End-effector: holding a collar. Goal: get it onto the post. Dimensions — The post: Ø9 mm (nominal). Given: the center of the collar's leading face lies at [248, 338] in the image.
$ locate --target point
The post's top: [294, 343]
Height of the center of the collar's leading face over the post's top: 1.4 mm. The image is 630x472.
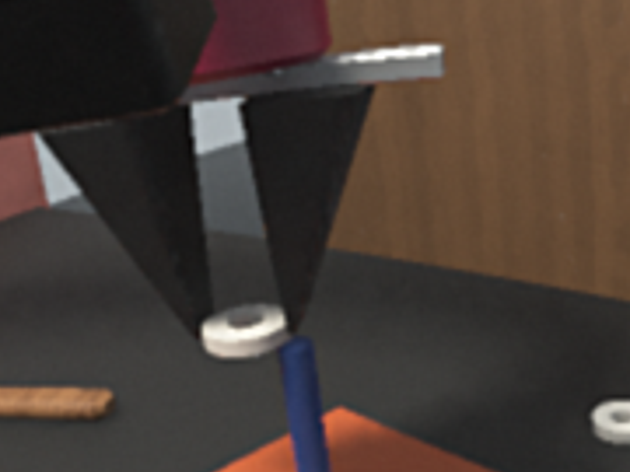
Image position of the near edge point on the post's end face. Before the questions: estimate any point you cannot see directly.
[296, 350]

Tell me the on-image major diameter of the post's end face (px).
37 px

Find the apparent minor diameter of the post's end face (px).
15 px

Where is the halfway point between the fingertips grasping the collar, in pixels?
[250, 328]

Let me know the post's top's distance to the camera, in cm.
20.9 cm

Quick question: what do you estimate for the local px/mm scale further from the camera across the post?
1.7

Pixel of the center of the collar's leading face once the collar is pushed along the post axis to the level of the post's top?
[249, 343]

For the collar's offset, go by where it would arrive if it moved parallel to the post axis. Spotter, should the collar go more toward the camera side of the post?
Yes

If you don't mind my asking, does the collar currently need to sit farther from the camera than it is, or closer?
closer

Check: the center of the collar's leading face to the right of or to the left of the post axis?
Left

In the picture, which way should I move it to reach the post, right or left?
right

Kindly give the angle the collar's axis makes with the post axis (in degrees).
0°
